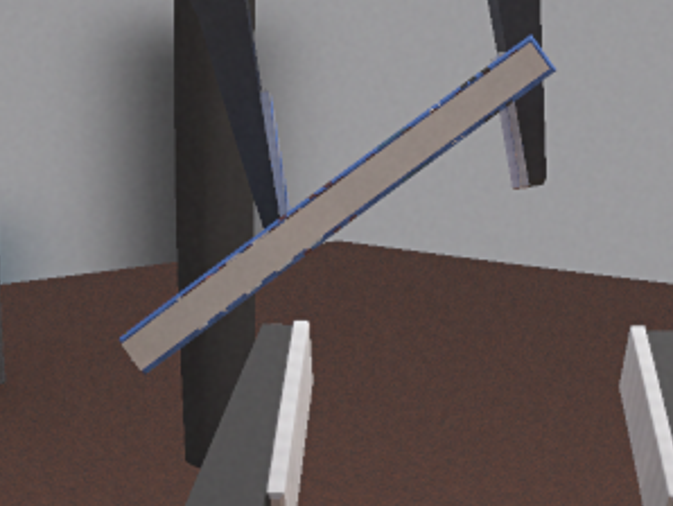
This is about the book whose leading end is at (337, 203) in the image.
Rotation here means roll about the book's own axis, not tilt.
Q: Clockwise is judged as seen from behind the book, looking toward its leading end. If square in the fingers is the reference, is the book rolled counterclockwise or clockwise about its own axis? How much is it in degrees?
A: Clockwise, 27°
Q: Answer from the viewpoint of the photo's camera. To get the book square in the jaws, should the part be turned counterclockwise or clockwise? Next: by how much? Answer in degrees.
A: Clockwise, 27°
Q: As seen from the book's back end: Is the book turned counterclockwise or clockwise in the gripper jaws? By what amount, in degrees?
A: Clockwise, 27°
